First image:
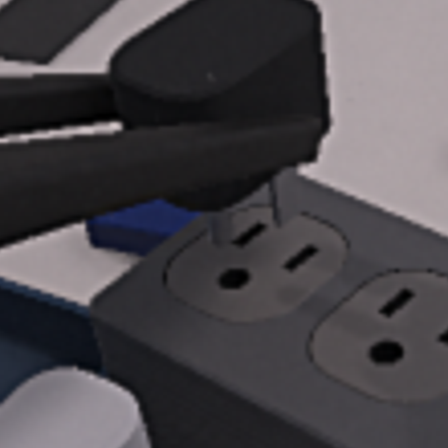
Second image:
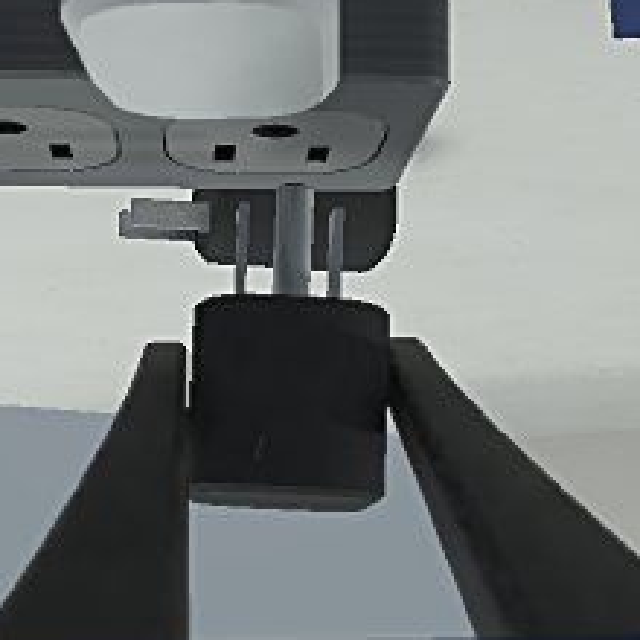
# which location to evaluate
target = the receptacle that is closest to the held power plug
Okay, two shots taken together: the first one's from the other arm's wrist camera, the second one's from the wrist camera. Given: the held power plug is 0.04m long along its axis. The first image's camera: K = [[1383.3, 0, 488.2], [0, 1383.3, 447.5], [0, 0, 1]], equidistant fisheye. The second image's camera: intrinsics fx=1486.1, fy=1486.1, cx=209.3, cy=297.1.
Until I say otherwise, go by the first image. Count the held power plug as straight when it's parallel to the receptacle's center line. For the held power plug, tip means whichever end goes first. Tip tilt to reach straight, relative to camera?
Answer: 2.5° toward the camera.
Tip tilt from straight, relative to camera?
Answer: 2.5° away from the camera.
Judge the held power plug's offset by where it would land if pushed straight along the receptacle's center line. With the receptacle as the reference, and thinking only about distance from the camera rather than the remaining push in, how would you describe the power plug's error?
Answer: Further from the camera than the target
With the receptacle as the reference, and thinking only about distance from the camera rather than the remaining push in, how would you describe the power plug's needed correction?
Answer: Closer to the camera
